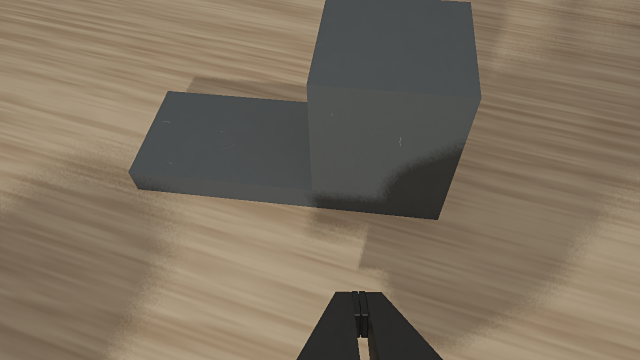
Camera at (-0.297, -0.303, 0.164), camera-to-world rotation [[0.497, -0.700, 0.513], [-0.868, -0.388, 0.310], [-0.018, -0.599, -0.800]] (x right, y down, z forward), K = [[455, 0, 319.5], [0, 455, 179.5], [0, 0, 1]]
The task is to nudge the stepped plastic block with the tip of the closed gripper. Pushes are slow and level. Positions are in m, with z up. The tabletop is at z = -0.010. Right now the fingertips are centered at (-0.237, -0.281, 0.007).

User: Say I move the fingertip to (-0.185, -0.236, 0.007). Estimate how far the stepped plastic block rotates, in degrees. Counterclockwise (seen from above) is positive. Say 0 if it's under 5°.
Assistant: -9

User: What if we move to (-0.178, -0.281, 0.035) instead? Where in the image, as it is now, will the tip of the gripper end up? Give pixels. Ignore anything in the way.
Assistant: (433, 139)

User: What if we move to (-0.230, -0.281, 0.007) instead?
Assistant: (367, 284)
